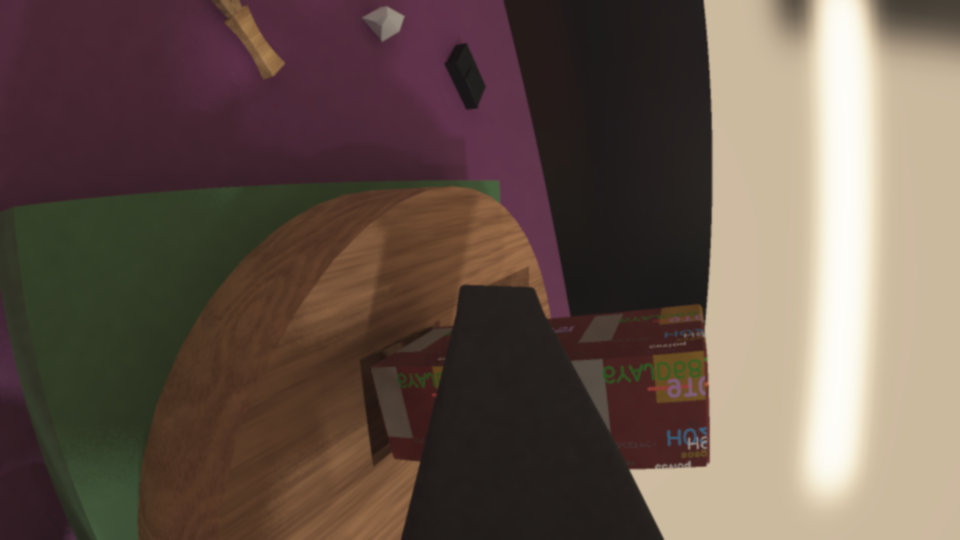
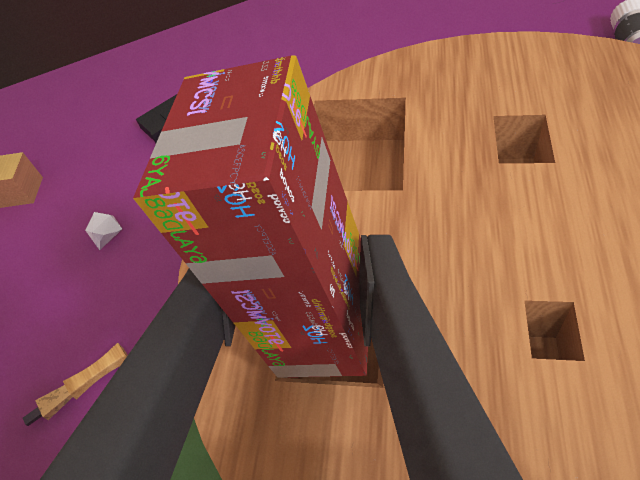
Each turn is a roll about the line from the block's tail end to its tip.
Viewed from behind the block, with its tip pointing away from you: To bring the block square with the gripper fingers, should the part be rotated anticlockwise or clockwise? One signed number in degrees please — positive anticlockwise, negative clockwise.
+6
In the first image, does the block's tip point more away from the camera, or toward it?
away
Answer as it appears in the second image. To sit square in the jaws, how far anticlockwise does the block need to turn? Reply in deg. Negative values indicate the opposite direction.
+6
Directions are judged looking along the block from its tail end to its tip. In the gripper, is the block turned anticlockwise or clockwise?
clockwise
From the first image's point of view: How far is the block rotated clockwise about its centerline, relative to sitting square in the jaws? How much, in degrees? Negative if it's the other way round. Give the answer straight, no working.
+6
